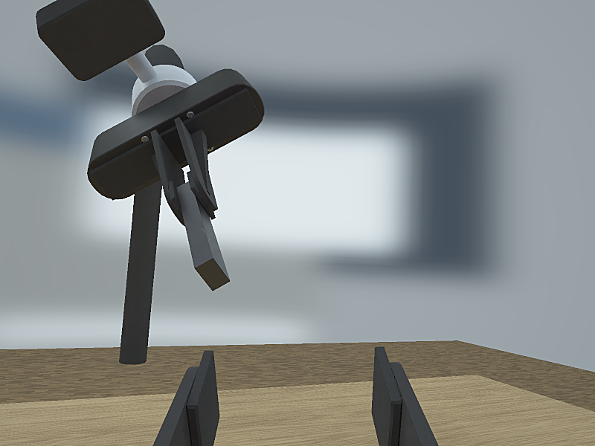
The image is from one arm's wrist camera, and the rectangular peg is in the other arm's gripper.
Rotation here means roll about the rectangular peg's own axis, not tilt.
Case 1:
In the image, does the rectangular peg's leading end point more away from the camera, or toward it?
Toward

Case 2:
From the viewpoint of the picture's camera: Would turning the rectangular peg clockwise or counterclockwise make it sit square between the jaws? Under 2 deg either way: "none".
none
